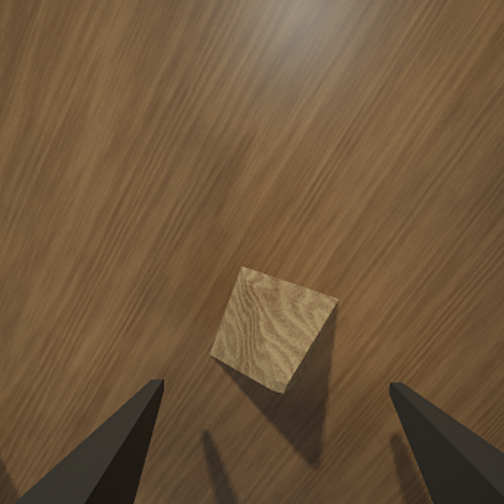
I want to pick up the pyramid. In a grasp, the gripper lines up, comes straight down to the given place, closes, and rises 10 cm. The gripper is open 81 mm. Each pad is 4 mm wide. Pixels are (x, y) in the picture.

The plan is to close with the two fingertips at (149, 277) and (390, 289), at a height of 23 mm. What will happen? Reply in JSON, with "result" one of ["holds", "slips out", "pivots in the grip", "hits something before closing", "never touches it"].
{"result": "never touches it"}
